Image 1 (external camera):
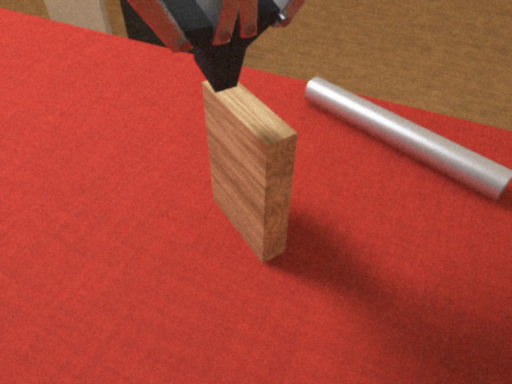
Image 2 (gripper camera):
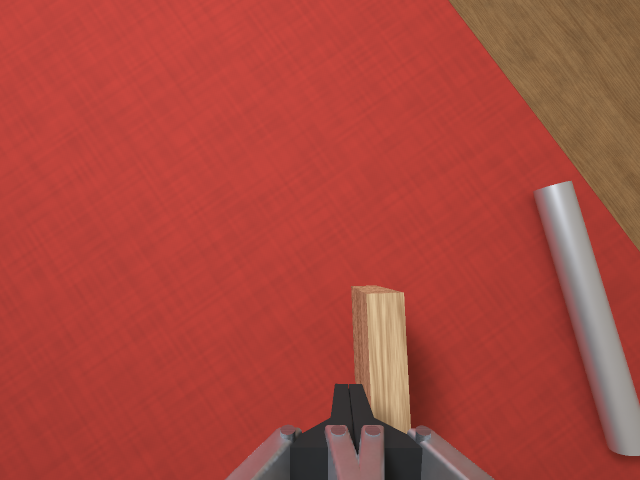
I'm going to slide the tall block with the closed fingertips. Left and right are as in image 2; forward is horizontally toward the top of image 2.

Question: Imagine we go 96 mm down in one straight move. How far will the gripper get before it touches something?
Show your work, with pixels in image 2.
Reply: Path of the gripper's tip: (348, 408) to (337, 354)
Height above the table: 124 mm to 28 mm
After 46 mm, a finger hits the tall block at (372, 421).
Answer: About 46 mm
